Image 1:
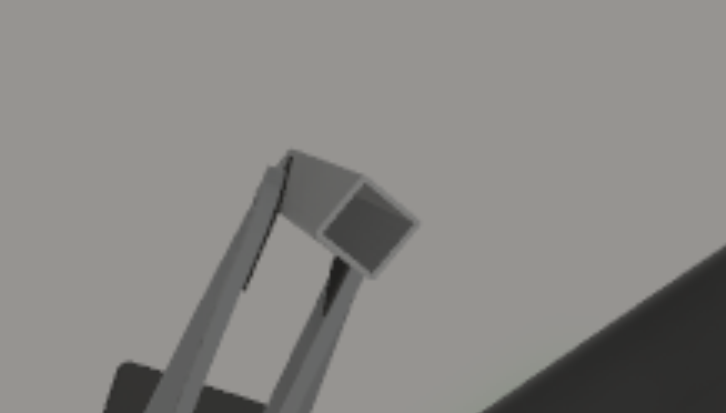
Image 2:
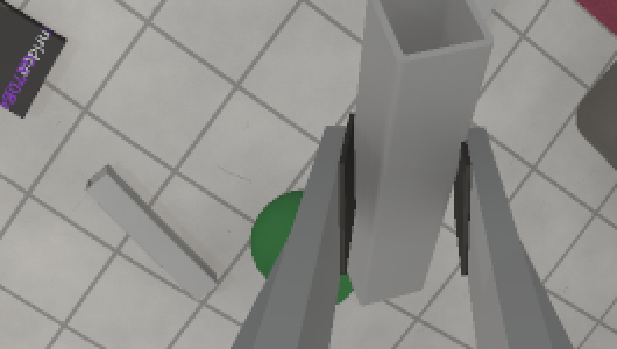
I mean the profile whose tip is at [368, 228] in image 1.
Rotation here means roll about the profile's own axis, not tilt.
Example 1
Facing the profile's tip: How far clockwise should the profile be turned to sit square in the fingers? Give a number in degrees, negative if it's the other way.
-19.9
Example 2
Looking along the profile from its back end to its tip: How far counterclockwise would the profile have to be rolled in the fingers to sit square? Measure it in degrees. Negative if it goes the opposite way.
-19.9
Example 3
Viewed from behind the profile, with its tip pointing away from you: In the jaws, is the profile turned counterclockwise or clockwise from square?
counterclockwise
